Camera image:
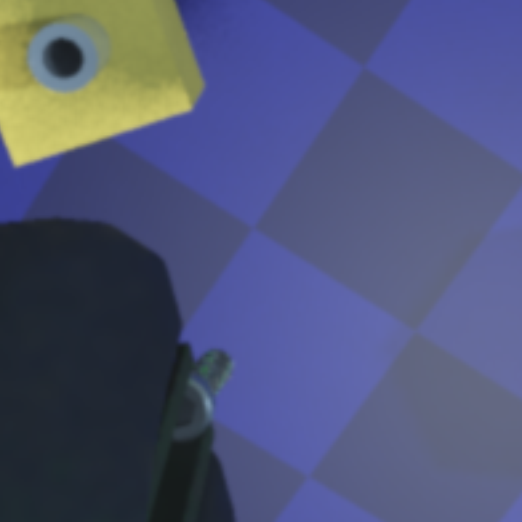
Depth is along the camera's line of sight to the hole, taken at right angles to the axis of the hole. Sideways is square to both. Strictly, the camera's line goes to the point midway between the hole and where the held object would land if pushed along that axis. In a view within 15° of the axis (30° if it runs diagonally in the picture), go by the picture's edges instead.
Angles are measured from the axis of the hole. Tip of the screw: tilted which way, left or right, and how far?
10° to the right

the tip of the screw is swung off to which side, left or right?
right

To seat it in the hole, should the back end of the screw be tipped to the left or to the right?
right

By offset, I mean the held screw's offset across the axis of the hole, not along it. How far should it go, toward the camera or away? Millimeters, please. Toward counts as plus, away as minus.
+8 mm

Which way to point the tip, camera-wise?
Toward the camera.

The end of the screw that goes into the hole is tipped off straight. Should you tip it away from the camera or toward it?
toward

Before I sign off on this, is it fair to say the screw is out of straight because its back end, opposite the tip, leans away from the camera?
No

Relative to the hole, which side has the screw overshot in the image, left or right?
Right
